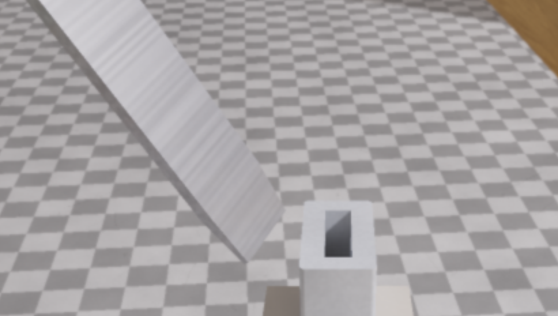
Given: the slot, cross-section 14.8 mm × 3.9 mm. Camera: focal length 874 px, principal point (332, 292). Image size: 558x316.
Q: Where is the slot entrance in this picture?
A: (338, 232)
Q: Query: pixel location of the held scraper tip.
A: (265, 236)
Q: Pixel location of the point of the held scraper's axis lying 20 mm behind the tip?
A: (176, 120)
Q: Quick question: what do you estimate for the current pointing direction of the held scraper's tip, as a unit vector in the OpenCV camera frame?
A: [0.54, 0.72, 0.44]
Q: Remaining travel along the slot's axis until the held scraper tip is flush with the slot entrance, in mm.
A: 2 mm
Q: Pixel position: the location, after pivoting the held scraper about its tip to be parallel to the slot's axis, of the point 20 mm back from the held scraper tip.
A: (259, 96)
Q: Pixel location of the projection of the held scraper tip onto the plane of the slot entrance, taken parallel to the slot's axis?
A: (265, 248)
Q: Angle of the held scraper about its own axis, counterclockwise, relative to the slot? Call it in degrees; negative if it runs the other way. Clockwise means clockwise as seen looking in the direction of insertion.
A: -28.6
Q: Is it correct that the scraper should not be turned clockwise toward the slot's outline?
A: Yes
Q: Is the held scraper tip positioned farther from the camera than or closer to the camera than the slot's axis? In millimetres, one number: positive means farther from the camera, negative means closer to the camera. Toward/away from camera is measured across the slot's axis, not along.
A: -4
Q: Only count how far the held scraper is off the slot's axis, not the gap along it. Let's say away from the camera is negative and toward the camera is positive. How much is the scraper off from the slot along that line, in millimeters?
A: +4 mm
